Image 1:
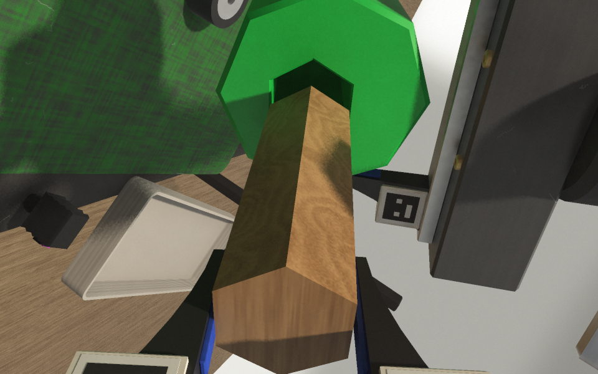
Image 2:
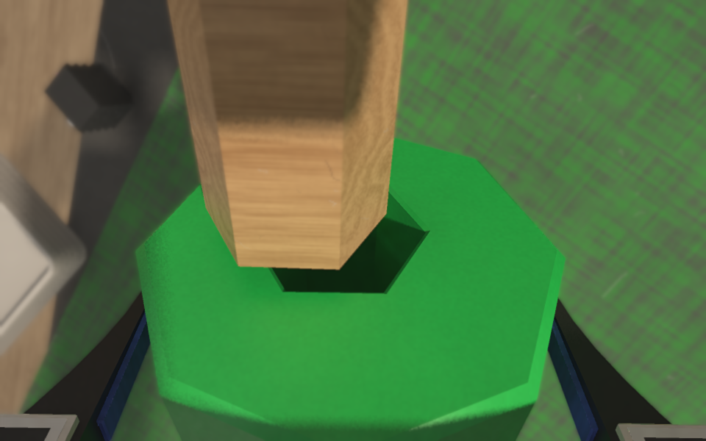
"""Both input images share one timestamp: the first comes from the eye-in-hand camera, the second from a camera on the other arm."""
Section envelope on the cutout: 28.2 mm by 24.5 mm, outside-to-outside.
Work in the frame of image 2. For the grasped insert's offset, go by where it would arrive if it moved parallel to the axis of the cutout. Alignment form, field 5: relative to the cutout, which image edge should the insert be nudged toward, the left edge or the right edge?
Right edge
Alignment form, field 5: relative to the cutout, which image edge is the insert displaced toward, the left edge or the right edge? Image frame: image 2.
Left edge
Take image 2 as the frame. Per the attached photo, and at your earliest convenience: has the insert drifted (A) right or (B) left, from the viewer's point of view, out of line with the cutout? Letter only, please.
B
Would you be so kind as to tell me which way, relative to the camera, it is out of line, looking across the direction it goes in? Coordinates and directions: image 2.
Away from the camera
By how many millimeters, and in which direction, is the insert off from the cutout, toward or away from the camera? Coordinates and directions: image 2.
0.7 mm away from the camera
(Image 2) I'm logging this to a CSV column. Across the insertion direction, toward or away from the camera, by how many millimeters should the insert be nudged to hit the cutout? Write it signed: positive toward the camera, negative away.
0.7
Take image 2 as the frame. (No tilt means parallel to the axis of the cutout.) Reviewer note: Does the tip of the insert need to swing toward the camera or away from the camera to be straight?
The tip needs to swing 2.9° away from the camera.
